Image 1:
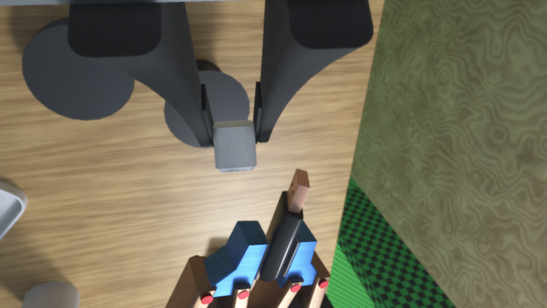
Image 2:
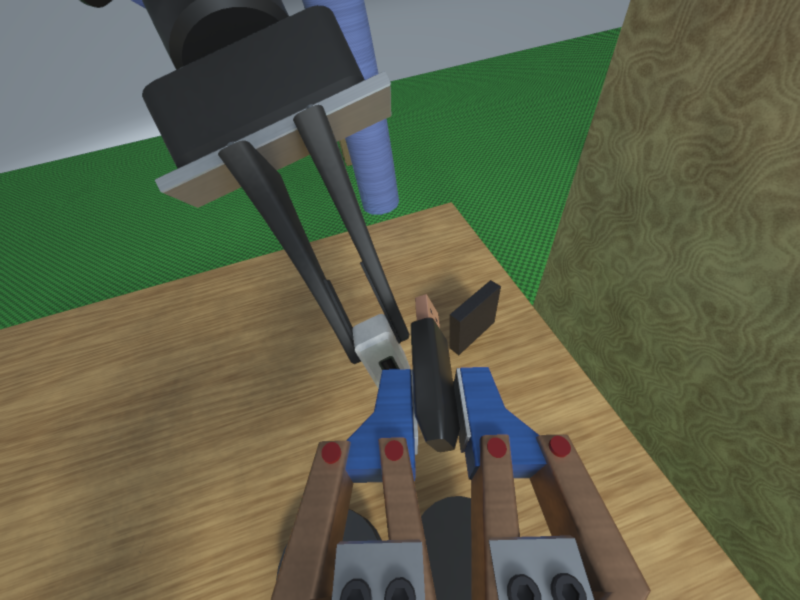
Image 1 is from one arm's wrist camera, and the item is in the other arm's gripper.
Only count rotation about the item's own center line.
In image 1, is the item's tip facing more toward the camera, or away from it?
Toward

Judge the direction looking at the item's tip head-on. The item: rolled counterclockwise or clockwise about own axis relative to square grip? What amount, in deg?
Clockwise, 23°

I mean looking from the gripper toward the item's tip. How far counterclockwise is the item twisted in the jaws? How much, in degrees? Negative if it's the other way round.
23

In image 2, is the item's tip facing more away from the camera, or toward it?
Away
